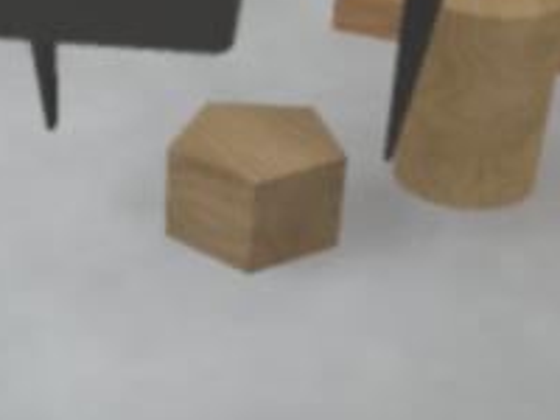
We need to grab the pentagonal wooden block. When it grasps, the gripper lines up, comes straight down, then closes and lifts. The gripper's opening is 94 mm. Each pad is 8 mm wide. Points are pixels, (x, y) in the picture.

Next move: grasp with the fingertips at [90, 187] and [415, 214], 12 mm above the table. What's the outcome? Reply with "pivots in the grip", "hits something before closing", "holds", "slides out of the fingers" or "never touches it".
holds
